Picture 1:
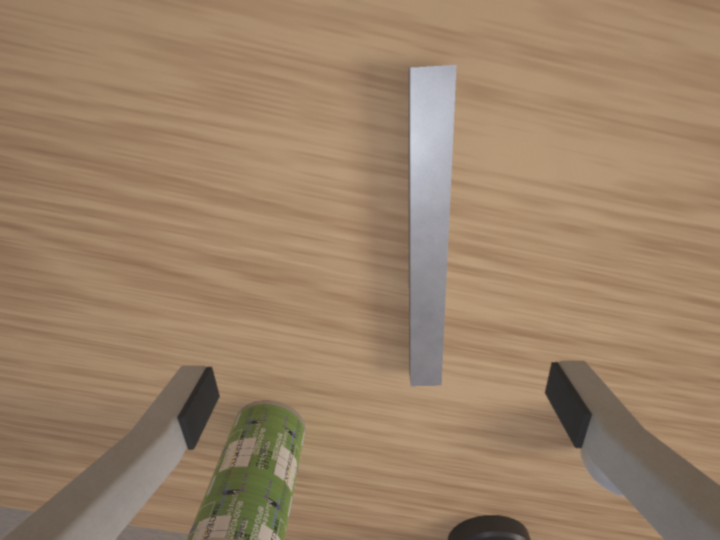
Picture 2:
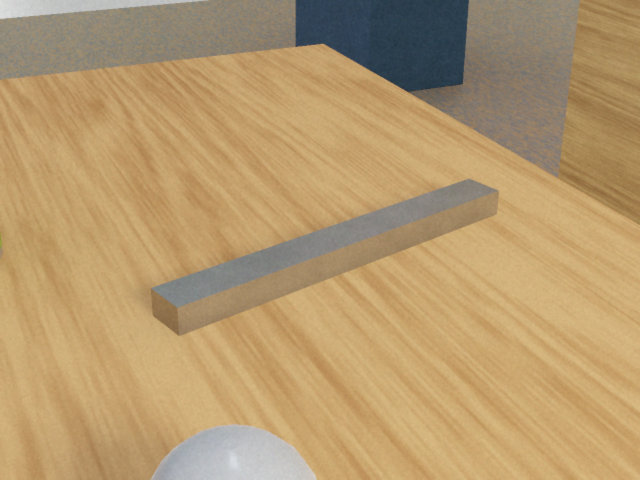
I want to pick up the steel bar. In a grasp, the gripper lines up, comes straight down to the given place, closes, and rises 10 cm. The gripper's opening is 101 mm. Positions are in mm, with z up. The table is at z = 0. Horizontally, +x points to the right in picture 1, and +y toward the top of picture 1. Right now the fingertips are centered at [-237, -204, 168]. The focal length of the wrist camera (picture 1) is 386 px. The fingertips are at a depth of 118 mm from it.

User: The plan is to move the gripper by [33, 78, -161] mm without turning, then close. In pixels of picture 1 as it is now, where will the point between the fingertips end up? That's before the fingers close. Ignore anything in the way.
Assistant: [432, 88]

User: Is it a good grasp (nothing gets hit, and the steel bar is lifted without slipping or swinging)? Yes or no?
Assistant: No
